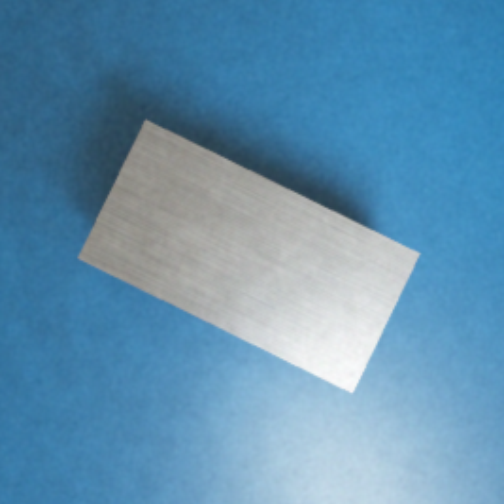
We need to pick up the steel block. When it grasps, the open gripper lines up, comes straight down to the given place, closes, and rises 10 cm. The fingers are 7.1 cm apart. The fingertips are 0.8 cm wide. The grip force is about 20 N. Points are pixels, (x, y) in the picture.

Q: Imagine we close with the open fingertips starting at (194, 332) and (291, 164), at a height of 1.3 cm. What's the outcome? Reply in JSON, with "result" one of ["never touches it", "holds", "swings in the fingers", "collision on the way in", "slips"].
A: {"result": "holds"}
